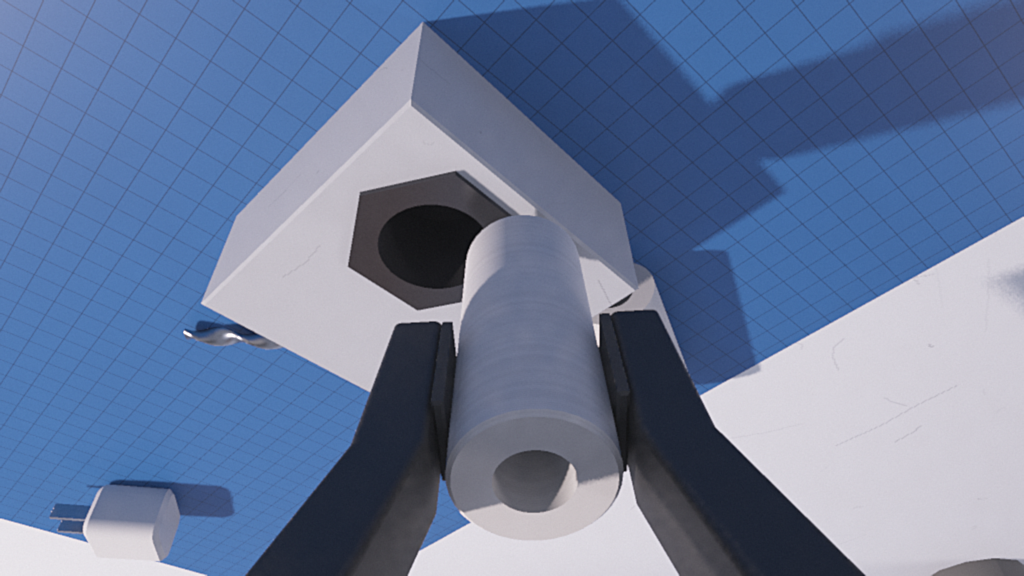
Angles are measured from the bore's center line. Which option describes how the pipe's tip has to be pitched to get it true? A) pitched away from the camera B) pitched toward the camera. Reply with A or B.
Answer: B

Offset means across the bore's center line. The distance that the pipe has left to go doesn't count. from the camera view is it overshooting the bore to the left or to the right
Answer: to the right

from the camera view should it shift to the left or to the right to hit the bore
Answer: to the left

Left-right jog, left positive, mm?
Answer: 19.8 mm

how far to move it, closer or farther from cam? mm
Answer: farther, 5.1 mm

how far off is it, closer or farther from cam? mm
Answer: closer, 5.1 mm

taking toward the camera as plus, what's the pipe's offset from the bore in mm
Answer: +5.1 mm
